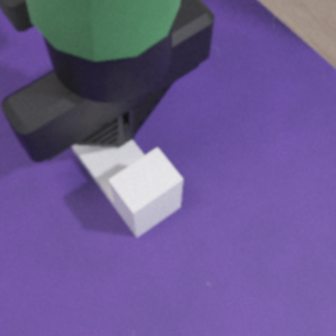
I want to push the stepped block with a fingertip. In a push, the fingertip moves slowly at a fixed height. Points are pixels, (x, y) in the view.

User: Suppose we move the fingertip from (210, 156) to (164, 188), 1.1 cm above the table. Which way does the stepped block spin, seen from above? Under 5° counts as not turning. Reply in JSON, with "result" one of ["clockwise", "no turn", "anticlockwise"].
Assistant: {"result": "clockwise"}
